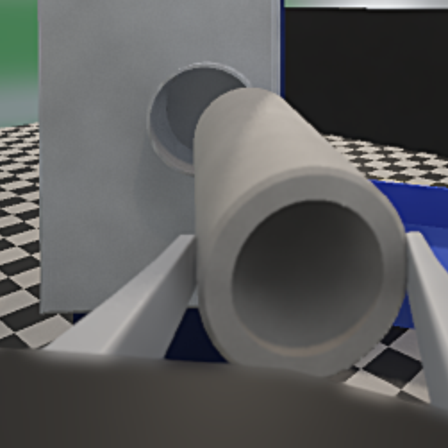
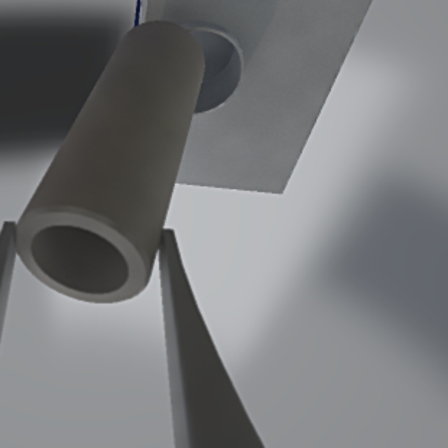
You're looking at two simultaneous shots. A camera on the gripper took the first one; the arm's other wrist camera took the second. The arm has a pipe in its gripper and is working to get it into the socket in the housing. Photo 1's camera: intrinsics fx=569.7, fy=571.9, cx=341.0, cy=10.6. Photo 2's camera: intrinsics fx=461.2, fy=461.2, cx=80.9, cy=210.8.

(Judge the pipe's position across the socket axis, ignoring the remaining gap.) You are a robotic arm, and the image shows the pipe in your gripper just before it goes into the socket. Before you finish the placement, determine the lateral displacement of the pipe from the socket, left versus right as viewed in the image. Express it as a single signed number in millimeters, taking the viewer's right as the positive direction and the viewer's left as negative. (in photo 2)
-15.0 mm
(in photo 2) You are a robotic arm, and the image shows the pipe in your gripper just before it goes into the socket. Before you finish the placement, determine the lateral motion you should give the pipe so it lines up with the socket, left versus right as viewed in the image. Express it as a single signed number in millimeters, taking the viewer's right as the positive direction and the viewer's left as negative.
+15.0 mm
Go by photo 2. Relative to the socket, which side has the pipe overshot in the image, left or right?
Left
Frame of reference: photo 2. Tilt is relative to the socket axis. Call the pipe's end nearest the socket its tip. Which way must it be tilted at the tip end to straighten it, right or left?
left
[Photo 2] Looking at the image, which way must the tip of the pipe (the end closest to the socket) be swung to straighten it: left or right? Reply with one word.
left
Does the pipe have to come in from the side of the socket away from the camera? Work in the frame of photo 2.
No
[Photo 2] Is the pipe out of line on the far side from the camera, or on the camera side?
On the camera side, 9.6 mm.
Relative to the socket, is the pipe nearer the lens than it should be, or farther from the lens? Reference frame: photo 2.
Nearer
